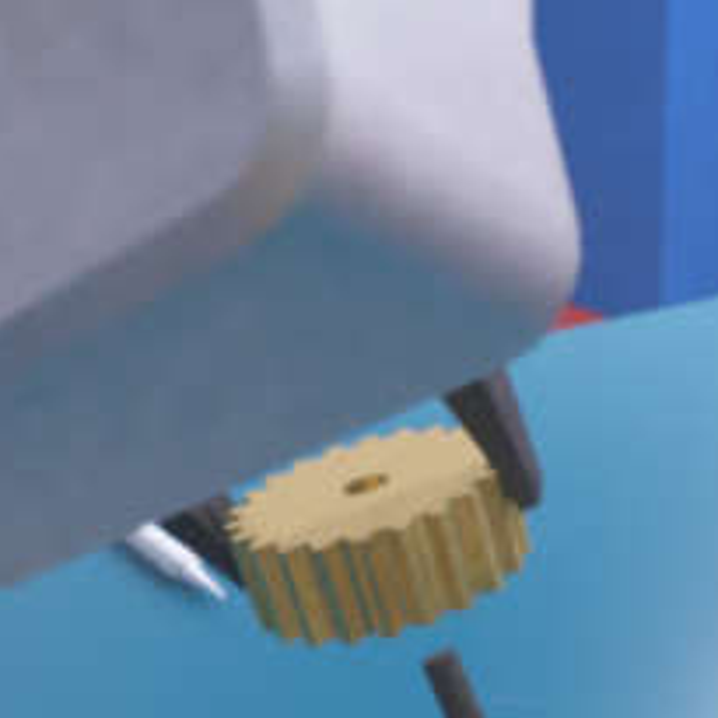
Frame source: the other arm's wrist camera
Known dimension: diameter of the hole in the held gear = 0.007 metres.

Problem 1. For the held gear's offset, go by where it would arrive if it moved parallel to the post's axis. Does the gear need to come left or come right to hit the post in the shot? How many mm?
Right, 1.6 mm

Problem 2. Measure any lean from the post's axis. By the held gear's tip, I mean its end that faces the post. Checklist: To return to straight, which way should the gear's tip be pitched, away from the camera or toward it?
The tip should be pitched 13° toward the camera.

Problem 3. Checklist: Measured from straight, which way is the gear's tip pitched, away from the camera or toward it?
The tip is pitched 13° away from the camera.

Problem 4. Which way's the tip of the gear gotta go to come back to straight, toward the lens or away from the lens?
Toward

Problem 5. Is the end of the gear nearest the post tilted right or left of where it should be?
left

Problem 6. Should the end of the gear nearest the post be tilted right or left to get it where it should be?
right
